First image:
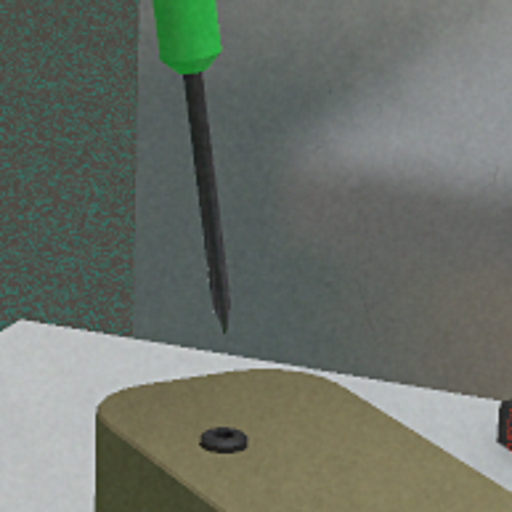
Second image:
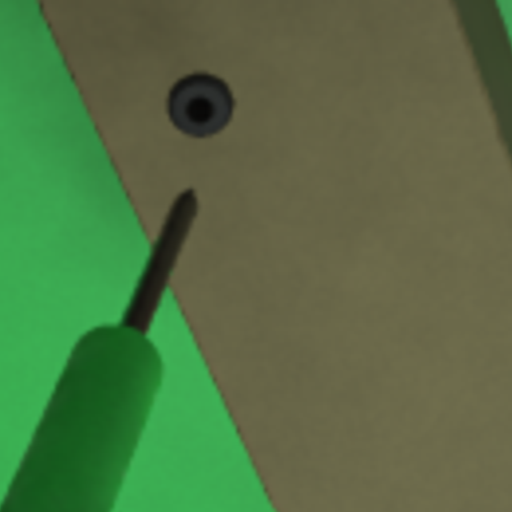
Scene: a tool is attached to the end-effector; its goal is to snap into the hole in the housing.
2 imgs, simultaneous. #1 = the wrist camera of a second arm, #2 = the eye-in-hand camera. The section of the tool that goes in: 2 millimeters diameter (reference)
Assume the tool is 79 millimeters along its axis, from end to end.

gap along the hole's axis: 11.4 mm
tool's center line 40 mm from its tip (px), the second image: (80, 451)
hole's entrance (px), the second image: (200, 110)
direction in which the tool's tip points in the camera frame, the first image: [0.15, 0.92, 0.37]
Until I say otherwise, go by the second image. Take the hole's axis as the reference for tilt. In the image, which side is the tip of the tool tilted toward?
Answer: Right
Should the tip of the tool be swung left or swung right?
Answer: It should be swung left.
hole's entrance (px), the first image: (224, 434)
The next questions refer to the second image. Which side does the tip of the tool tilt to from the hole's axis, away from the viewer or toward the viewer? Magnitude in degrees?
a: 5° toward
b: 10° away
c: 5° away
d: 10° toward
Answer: c
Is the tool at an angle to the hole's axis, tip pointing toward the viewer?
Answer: no
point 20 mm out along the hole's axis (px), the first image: (230, 251)
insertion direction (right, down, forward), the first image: [0.00, 0.89, 0.45]
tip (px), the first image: (225, 333)
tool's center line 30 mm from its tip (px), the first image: (188, 42)
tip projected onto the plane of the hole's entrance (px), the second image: (195, 117)
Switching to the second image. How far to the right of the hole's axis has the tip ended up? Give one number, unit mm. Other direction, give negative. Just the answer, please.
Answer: -0.3
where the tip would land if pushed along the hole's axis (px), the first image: (221, 436)
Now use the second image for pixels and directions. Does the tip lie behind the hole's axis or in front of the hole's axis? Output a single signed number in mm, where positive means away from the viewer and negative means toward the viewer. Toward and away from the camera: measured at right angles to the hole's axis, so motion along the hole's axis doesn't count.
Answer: 0.7
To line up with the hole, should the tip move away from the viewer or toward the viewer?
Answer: toward
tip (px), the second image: (192, 189)
